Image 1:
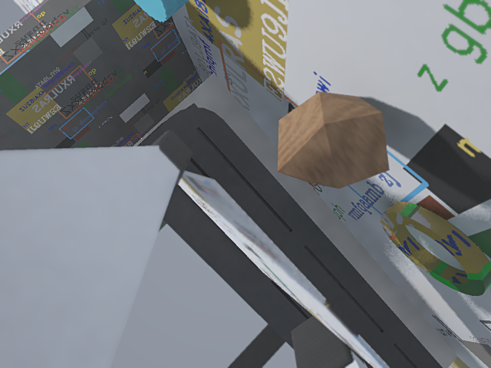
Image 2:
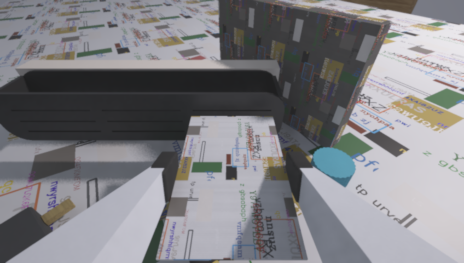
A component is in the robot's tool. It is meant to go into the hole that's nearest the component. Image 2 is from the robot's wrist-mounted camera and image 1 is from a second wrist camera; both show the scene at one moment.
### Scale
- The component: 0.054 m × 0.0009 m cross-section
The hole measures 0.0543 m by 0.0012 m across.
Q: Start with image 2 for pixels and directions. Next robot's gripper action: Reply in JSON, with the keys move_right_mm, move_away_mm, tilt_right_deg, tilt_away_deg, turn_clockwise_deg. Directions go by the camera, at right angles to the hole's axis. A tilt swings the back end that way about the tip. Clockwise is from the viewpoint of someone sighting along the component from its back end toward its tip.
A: {"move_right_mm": -0.1, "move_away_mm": 0.0, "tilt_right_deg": 0, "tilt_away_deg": 0, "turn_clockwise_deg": 0}
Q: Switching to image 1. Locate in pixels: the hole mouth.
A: x=210, y=217
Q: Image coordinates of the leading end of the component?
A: x=214, y=220
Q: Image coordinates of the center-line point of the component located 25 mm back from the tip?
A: x=231, y=233
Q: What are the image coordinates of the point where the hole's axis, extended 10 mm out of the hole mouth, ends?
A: x=216, y=221
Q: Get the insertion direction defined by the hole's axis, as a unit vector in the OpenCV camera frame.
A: [-0.28, -0.07, 0.96]
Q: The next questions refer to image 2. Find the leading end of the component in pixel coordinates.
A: x=232, y=116
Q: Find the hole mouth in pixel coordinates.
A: x=231, y=110
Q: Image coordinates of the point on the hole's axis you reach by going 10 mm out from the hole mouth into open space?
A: x=231, y=119
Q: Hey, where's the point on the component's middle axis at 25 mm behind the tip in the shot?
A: x=232, y=142
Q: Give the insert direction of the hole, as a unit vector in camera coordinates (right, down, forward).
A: [0.00, -0.65, 0.76]
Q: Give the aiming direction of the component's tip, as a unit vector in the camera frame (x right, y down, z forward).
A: [0.00, -0.65, 0.76]
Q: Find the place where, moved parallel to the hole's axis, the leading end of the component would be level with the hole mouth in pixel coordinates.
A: x=232, y=110
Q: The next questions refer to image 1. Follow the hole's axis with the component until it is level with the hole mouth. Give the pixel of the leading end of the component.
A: x=210, y=217
